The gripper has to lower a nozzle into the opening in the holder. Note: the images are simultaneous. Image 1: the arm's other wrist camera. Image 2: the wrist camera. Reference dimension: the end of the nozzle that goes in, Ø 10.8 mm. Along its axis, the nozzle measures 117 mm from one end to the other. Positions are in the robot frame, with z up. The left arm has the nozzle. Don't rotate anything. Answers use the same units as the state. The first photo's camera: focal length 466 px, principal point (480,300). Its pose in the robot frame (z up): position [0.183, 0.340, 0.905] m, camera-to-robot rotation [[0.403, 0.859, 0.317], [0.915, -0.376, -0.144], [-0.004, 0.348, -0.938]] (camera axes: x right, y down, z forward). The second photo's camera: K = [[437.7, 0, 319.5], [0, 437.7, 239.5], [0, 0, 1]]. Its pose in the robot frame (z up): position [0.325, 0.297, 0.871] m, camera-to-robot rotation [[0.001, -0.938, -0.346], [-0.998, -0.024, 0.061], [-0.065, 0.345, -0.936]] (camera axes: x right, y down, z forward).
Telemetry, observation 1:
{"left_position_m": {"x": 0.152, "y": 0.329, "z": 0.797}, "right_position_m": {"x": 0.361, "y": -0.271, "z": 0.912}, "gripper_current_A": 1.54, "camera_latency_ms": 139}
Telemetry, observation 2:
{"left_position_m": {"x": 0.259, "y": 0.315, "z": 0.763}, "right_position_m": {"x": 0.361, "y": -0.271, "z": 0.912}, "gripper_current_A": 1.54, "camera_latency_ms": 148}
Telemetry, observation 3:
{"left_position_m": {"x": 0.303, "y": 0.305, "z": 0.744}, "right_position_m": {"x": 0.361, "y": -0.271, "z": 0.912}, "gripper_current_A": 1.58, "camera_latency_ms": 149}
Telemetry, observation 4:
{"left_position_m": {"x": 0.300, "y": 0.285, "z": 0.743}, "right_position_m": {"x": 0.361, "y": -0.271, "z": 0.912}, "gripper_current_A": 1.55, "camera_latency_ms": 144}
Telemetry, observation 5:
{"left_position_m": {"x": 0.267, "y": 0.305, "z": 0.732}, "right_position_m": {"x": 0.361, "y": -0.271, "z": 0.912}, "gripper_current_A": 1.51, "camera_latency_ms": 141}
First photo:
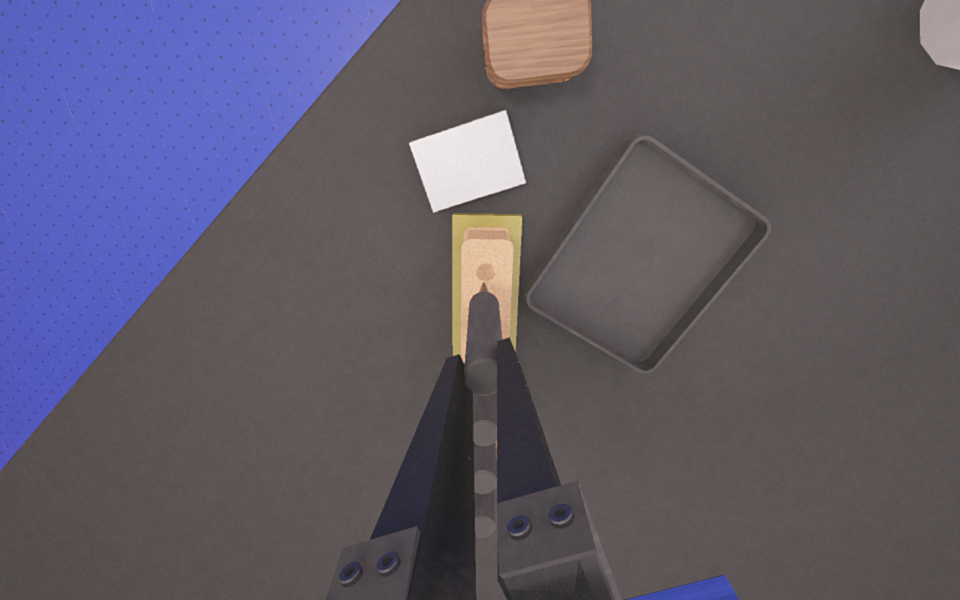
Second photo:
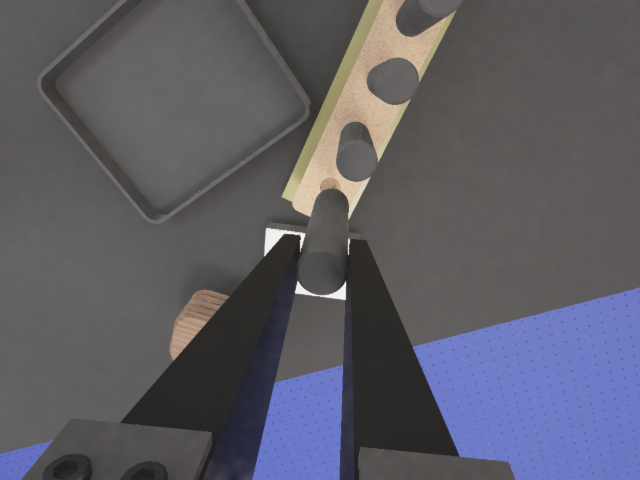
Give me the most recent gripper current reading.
1.51 A
